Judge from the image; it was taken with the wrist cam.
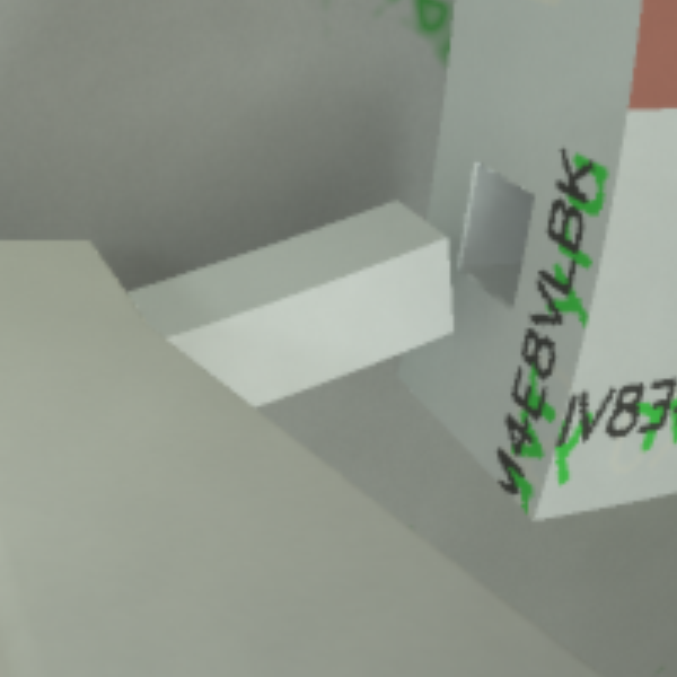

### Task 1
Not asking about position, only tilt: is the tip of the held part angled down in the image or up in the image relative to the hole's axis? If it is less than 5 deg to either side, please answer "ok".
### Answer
Up
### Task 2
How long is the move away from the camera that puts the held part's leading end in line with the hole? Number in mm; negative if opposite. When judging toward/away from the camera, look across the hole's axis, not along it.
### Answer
-4
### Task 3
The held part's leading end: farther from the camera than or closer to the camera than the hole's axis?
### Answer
Farther
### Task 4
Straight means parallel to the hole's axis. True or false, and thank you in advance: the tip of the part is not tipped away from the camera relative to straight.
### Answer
True
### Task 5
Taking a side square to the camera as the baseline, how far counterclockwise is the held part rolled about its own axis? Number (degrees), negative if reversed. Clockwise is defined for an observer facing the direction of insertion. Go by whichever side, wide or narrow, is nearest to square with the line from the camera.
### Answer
-32
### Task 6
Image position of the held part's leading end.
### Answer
x=425, y=264
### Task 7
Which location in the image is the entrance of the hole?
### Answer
x=493, y=234
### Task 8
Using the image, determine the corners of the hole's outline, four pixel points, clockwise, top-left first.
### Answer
x=475, y=164, x=532, y=197, x=511, y=307, x=458, y=267
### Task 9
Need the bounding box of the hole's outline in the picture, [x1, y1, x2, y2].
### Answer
[458, 164, 532, 307]
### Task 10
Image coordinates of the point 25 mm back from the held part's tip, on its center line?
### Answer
x=214, y=341
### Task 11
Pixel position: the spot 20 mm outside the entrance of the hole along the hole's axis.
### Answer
x=330, y=241
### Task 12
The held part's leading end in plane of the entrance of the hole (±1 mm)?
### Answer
No
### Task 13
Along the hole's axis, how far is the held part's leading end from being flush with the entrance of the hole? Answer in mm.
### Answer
7 mm
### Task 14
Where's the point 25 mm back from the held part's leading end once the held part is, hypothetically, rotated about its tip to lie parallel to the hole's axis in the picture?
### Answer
x=211, y=273
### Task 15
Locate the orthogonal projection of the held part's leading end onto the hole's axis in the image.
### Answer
x=442, y=236
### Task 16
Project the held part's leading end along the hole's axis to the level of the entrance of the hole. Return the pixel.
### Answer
x=476, y=261
